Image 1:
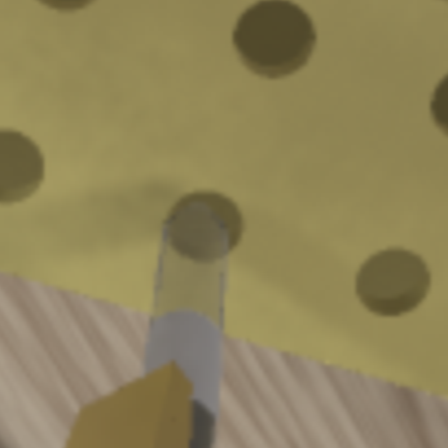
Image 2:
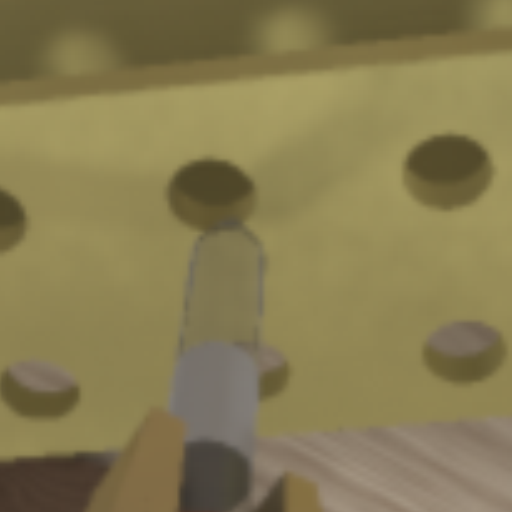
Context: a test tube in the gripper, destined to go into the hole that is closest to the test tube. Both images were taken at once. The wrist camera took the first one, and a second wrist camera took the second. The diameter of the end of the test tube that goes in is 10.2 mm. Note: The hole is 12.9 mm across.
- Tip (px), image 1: [198, 208]
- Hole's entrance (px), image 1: [204, 226]
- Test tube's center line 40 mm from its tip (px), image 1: [183, 355]
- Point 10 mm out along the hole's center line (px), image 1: [206, 252]
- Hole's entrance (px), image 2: [211, 196]
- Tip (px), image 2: [231, 225]
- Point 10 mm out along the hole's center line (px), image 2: [206, 239]
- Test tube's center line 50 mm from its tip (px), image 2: [208, 448]
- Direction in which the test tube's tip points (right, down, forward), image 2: [0.00, -0.46, 0.89]
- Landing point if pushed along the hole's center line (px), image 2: [232, 215]
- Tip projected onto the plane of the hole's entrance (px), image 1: [197, 202]

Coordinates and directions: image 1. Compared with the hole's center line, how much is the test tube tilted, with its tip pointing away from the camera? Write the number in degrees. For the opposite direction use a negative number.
-6

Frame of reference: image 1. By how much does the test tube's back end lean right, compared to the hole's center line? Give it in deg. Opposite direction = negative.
-4

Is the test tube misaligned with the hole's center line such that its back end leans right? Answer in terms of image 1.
No

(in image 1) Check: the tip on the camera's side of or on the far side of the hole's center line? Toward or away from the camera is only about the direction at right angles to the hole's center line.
Camera's side

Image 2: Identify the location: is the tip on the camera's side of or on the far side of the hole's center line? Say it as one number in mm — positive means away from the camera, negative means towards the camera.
3.0

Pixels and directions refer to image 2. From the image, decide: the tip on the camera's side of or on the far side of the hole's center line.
Far side
